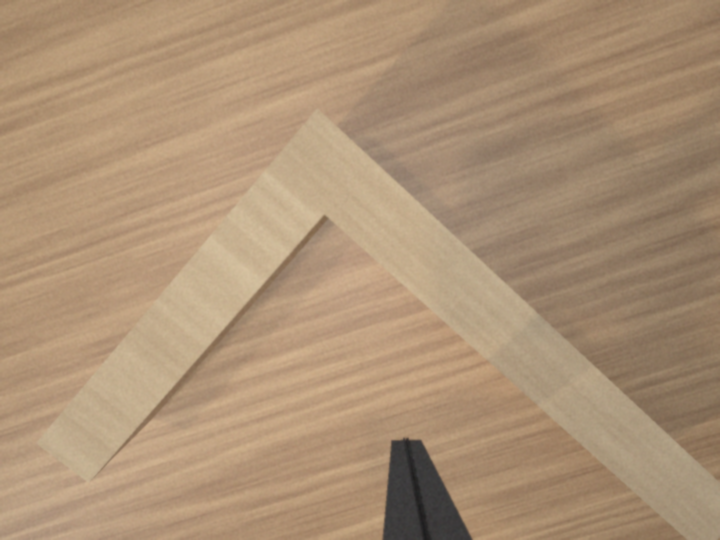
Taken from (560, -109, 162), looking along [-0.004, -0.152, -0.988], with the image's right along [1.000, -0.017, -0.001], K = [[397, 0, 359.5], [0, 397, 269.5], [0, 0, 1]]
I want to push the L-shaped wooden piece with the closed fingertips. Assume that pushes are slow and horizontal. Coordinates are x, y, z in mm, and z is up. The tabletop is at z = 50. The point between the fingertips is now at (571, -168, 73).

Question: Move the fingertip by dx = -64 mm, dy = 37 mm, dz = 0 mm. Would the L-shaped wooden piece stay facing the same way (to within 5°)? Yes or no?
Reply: No
